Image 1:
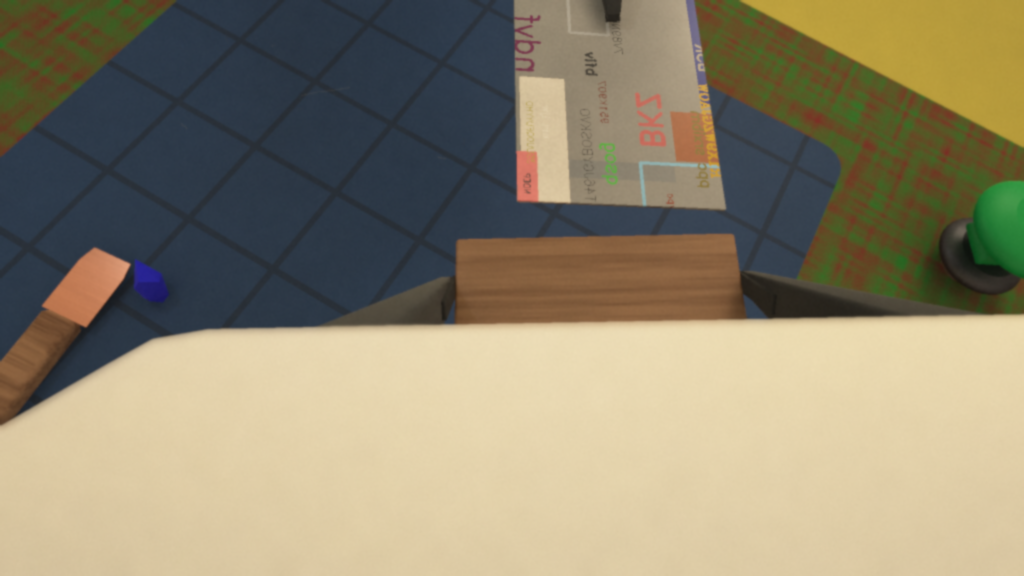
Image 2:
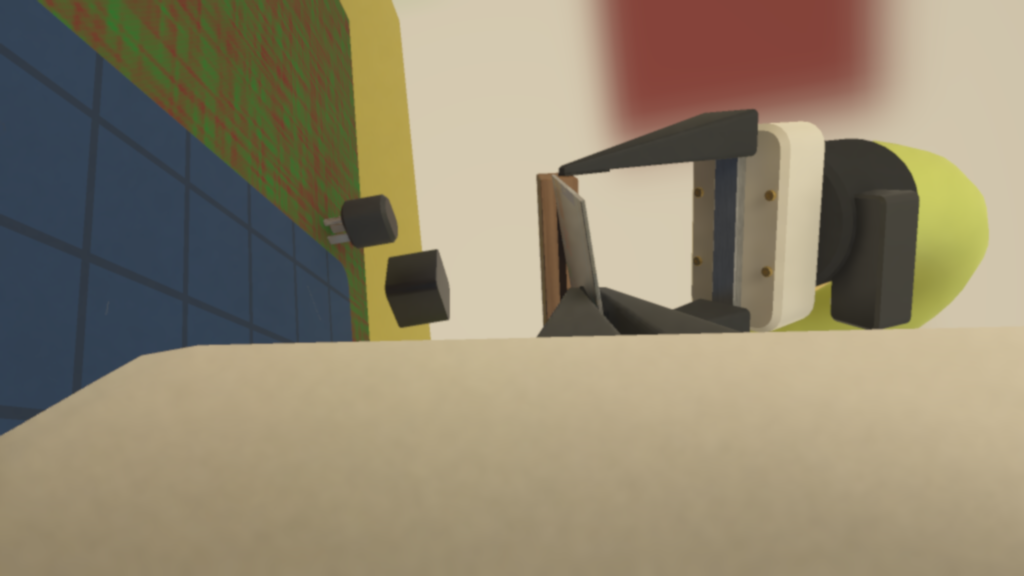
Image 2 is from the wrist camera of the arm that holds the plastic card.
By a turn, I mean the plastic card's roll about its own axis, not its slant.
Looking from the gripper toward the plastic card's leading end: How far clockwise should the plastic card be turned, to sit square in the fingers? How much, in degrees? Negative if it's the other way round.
+9

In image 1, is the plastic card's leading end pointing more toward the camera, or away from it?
Toward

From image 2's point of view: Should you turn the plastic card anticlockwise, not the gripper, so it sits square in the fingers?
No

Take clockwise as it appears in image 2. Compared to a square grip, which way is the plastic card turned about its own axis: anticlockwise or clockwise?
Anticlockwise
